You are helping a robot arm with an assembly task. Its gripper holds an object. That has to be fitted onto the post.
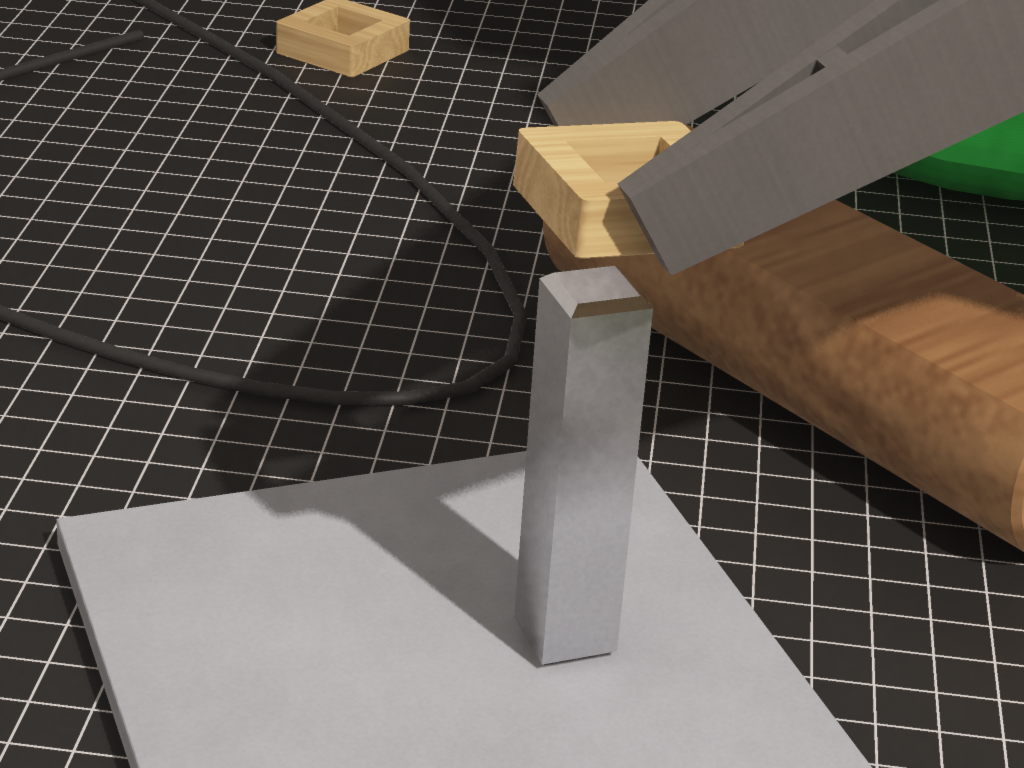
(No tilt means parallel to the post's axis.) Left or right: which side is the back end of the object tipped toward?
Right
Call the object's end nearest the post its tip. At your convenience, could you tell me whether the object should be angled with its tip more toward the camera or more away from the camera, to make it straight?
Away
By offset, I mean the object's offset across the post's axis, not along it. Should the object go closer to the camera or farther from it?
Farther
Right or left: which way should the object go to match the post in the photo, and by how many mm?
Left, 3 mm
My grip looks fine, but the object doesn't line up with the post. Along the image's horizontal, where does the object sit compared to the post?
To the right of it.
